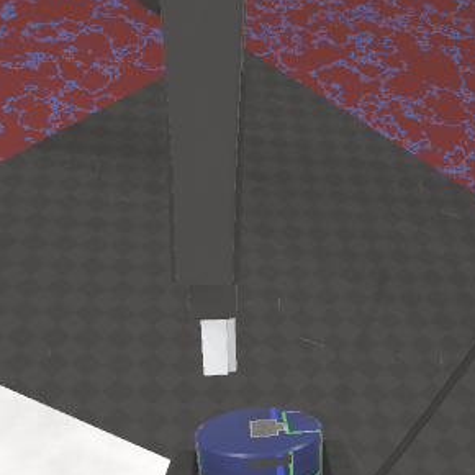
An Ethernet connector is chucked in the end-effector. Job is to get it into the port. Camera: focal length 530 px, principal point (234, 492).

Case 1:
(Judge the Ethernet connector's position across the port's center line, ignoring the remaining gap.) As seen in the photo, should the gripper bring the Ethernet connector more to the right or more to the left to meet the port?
It should bring it more to the right.

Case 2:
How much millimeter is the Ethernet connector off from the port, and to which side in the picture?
12.2 mm to the left

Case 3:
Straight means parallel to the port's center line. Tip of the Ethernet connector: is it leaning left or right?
Left.

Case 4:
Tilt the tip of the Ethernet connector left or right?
Right
